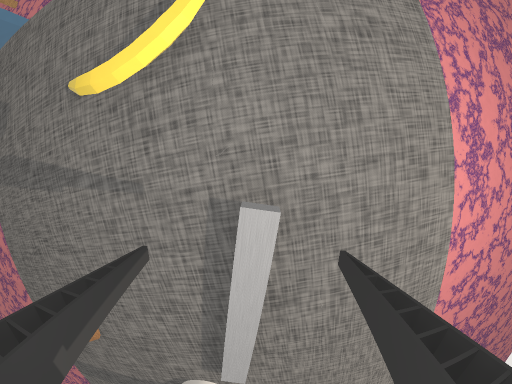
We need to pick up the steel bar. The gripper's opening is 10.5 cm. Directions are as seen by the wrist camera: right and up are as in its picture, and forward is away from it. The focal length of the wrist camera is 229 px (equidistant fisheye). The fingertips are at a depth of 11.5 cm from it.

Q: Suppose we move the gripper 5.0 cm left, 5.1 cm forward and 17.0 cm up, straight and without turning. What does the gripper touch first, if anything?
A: The banana
